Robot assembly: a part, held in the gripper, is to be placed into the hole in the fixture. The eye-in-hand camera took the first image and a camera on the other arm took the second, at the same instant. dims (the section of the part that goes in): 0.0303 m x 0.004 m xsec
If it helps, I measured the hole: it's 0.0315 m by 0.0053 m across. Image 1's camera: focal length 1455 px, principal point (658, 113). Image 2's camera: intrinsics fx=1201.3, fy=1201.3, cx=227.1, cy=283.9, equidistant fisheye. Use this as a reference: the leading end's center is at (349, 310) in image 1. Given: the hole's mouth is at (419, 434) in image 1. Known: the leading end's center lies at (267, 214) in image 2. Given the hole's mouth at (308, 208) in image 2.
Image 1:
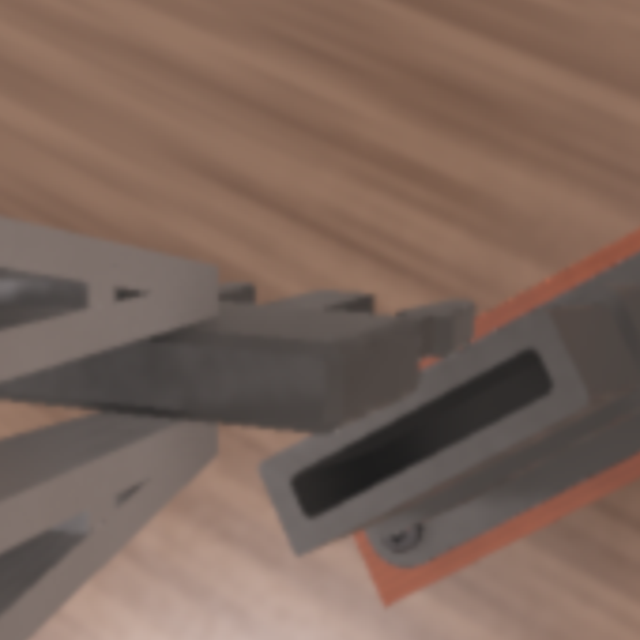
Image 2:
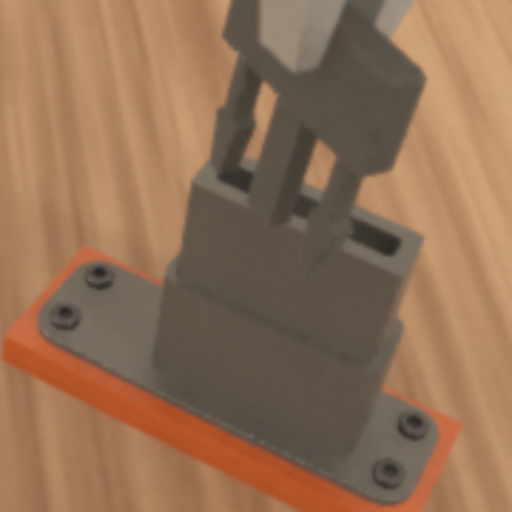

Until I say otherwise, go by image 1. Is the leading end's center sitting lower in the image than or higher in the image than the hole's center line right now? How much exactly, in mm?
14 mm higher

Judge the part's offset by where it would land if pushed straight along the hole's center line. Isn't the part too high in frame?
Yes

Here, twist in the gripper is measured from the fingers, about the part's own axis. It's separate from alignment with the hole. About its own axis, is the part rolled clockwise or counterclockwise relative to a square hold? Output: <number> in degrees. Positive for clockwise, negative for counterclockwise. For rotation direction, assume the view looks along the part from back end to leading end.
2.4

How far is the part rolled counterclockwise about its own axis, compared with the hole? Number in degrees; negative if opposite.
-31.3

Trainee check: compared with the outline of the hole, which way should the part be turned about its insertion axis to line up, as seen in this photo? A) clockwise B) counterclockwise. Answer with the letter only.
B

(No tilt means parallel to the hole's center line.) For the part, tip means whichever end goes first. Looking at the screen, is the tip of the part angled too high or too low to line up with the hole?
Too high

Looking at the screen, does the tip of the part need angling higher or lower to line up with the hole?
Lower

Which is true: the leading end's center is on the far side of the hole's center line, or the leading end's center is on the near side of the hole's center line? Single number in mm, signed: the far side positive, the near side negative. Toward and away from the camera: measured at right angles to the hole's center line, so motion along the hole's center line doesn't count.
2

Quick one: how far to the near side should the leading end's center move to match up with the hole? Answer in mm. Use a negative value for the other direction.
2

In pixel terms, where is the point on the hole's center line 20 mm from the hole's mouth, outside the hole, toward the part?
(330, 461)

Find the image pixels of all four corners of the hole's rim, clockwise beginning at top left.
(287, 477), (534, 344), (556, 390), (306, 523)

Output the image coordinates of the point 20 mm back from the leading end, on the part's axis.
(245, 340)

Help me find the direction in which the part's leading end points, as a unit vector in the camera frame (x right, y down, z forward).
[0.25, 0.00, 0.97]

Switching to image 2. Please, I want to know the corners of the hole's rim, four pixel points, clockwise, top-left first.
(227, 161), (404, 239), (392, 258), (213, 178)

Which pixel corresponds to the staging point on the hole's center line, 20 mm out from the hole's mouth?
(333, 110)

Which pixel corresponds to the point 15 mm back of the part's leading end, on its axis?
(292, 133)

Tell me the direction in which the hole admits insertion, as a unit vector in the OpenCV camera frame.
[-0.14, 0.68, 0.72]

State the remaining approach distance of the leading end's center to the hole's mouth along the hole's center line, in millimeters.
8 mm

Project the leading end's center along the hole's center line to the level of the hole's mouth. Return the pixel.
(258, 253)

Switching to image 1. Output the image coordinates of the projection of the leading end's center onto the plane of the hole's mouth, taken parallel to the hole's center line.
(383, 307)

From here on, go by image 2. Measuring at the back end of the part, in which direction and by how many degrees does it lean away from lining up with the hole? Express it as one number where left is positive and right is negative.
-3.6°

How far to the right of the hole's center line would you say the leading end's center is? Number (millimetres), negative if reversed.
-6

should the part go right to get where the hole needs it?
yes
